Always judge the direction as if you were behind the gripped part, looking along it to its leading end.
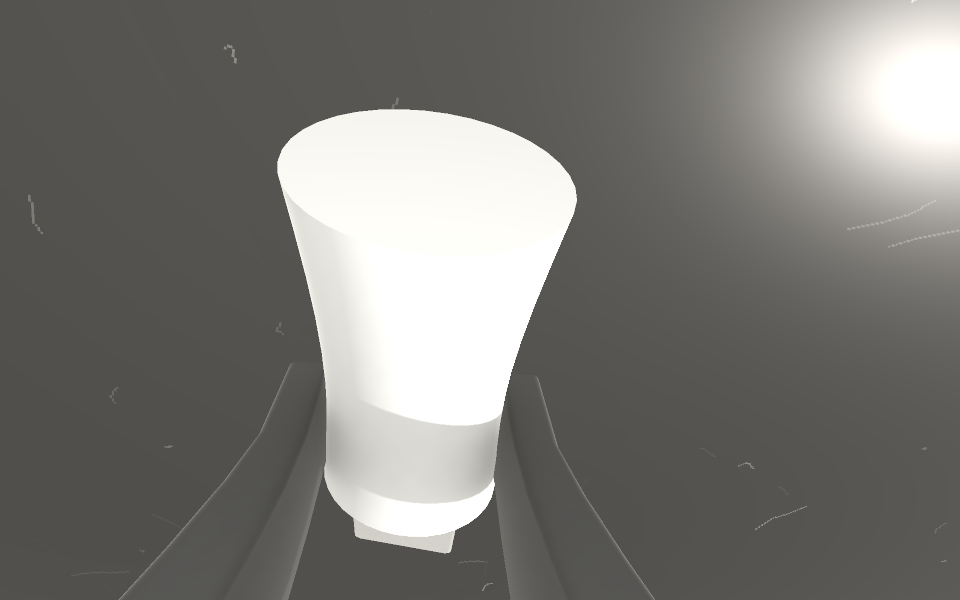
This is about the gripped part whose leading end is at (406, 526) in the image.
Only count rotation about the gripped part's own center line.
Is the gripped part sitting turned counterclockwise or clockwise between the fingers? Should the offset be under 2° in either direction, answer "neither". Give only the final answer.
Clockwise

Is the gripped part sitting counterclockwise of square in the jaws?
No
